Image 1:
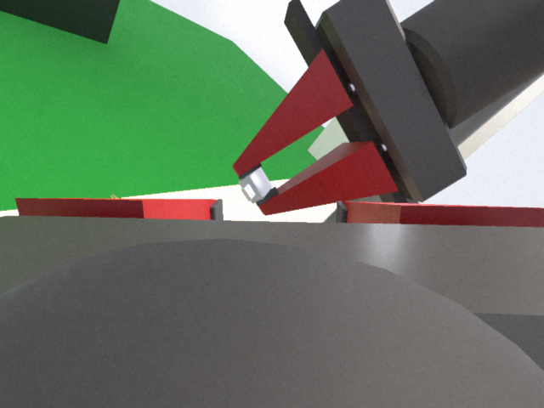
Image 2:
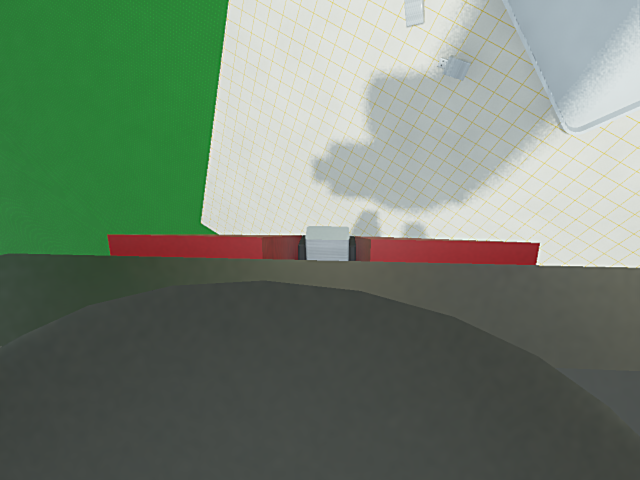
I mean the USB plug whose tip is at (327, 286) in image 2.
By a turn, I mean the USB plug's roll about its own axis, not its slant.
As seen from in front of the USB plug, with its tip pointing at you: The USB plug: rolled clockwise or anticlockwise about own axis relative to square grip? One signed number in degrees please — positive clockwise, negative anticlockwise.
1
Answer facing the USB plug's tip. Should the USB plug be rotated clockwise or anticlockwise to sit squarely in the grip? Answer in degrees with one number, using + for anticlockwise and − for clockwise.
1
